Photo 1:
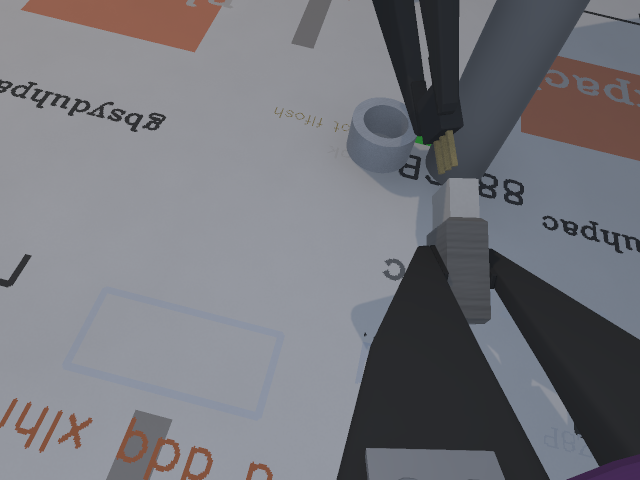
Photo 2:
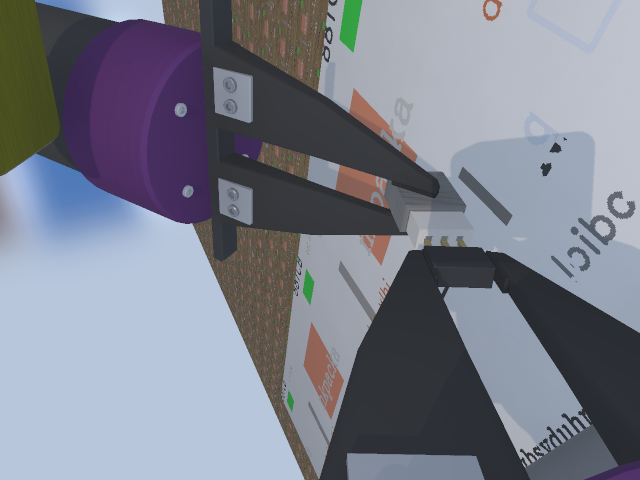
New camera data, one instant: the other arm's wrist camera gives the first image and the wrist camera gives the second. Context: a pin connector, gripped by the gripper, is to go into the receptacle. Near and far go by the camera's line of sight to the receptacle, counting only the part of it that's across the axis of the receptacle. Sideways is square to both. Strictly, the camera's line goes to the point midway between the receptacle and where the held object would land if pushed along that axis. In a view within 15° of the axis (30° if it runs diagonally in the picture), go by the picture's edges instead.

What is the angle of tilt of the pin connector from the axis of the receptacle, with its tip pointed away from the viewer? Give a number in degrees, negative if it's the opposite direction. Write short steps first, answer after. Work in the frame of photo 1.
Tip at x=447, y=170
10 mm back along its center line: x=442, y=134
If it were straight, that would be at x=447, y=136
The difference has a component of 2.5 px toward the viewer
At about 1.41 px/mm, that's 2.5 / 1.41 = 1.8 mm
Its rear end leans asin(1.8 / 10) = 10° that way, so its tip points away from the viewer
So: 10

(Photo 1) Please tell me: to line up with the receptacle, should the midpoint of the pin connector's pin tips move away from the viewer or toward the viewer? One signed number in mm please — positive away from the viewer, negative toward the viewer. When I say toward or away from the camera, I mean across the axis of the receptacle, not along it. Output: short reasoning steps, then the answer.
Photo 1: tip at x=447, y=170, receptacle at x=453, y=188
Photo 2: tip at x=443, y=241, receptacle at x=444, y=239
Let g be the gap along the axis, d the offset away from photo 1's camera, and s the offset to the right in photo 1
s ≈ -1.5 mm
In photo 1 it looks 5.0 mm out along the axis: 0.96 g - 0.28 d = 5.0
In photo 2 it looks 0.3 mm out along the axis: 0.66 g + 0.6 d + 0.46 s = 0.3
Solving: g = 4.3 mm, d = -3.1 mm
So: 3.1

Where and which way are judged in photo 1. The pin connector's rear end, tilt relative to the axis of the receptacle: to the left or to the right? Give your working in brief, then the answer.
Tip at x=447, y=170
10 mm back along its center line: x=442, y=134
If it were straight, that would be at x=447, y=136
The difference has a component of 4.8 px to the left
At about 3.73 px/mm, that's 4.8 / 3.73 = 1.3 mm
Its rear end leans asin(1.3 / 10) = 7° that way, so its tip points to the right
So: left

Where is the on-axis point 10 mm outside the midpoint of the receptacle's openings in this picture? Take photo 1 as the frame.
x=452, y=154

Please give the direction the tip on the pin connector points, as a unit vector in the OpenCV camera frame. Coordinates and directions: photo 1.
[0.14, 0.99, -0.05]

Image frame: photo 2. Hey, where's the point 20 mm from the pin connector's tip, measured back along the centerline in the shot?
x=460, y=273

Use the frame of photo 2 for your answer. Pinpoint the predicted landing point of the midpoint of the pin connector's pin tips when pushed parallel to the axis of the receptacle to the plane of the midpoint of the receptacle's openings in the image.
x=438, y=233

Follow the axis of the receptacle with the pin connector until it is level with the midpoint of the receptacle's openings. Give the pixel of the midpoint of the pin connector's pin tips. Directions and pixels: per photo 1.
x=448, y=185

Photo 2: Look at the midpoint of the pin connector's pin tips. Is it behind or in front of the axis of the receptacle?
in front

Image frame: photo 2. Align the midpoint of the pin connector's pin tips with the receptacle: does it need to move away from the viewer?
yes
